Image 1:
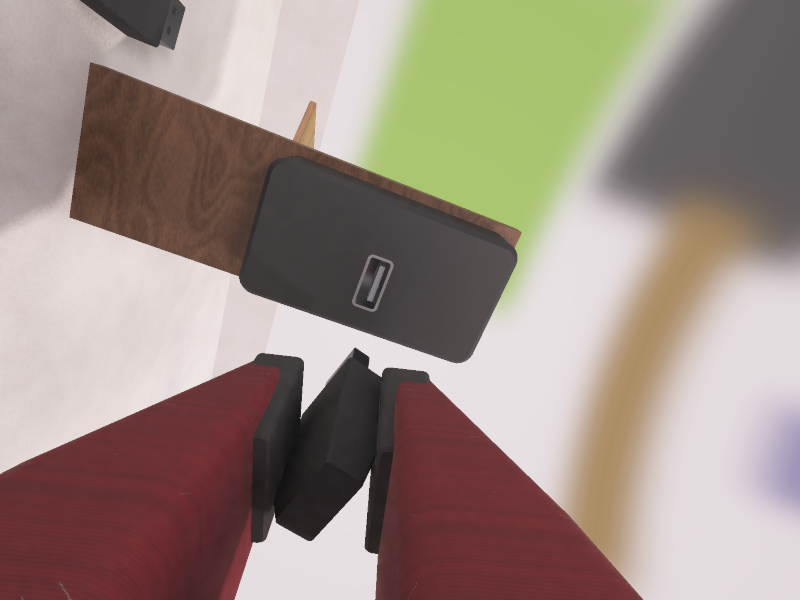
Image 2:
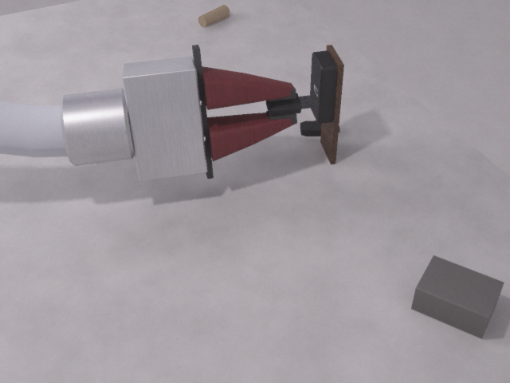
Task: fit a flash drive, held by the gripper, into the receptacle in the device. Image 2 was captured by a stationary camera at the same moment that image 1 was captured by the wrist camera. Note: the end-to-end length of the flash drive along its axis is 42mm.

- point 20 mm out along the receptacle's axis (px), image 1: [367, 313]
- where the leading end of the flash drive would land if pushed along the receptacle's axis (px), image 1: [351, 352]
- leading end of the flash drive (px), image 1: [347, 369]
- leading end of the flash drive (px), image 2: [311, 101]
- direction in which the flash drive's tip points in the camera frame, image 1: [-0.01, -0.33, 0.95]
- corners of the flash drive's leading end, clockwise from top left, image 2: [310, 94], [313, 104], [313, 107], [310, 98]
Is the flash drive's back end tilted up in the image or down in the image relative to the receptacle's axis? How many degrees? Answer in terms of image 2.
0 degrees
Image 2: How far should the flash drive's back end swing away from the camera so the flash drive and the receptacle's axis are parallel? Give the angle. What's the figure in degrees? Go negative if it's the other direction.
-1
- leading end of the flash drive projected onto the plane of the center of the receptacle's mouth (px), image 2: [321, 100]
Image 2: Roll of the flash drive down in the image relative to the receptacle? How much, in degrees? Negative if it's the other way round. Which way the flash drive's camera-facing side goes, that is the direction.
17
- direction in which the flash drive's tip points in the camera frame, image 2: [0.98, -0.14, 0.13]
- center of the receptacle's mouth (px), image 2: [316, 90]
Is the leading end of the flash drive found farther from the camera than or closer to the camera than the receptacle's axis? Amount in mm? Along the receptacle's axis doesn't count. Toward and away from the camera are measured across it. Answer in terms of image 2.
closer, 17 mm
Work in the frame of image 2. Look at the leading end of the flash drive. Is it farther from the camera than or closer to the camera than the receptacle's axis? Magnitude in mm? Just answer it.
closer, 17 mm
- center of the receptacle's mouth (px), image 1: [372, 283]
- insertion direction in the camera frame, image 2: [0.98, -0.14, 0.14]
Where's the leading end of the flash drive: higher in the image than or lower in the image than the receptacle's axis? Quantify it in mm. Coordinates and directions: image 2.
lower, 10 mm
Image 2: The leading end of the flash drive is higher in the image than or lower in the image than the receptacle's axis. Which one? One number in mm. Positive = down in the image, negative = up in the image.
10
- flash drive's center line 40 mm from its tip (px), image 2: [269, 106]
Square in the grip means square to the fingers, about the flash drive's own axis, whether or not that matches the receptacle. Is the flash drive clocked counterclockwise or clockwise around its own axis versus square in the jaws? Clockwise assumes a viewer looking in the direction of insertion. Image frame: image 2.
clockwise
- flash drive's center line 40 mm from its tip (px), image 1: [320, 493]
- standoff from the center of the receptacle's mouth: 9 mm
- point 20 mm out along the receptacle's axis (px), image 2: [295, 92]
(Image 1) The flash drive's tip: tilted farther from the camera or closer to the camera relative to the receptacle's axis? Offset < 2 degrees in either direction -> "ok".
ok
